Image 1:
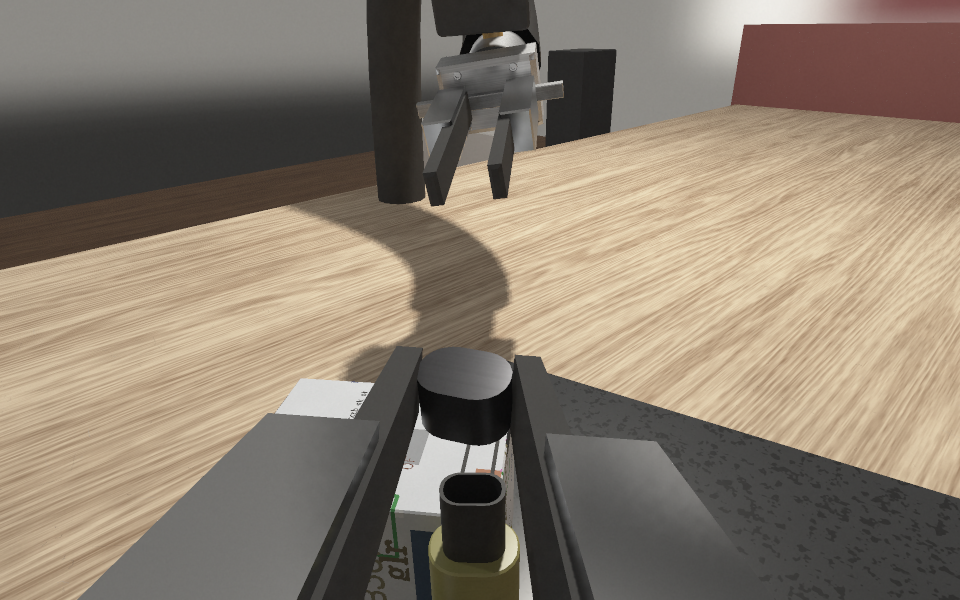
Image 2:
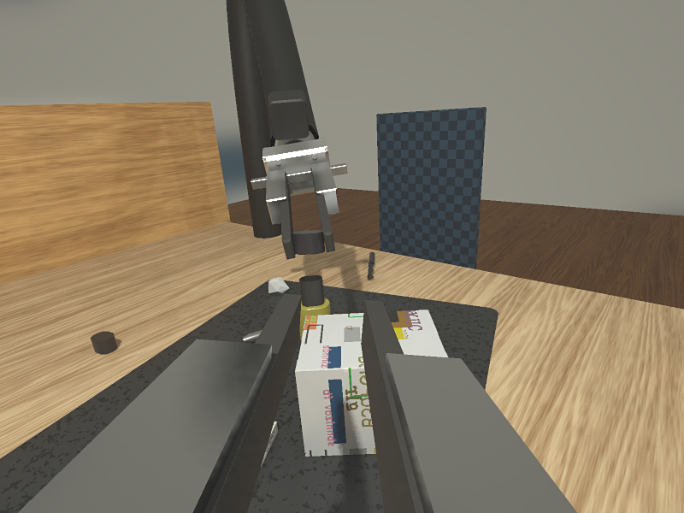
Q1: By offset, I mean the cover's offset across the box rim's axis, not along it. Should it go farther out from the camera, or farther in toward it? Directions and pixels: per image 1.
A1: Farther in toward the camera, 1.8 mm.
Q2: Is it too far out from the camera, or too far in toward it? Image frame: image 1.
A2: Too far out from the camera, 1.8 mm.
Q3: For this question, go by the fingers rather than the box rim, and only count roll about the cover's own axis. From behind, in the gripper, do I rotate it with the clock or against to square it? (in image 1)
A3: against
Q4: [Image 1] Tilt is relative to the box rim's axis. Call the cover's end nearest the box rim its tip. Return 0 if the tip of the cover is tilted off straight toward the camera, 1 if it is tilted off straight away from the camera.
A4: 1
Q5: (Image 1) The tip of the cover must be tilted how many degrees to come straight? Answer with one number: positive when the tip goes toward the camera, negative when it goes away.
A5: +8°
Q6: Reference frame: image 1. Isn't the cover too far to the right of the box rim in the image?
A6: No
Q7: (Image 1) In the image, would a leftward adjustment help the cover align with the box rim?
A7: No
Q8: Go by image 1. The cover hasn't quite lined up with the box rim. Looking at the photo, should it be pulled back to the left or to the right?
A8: It should be pulled back to the right.
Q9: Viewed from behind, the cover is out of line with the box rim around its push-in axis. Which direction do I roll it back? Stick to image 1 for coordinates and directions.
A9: Counterclockwise
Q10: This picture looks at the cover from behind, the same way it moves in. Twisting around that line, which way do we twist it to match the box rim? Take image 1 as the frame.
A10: Counterclockwise.
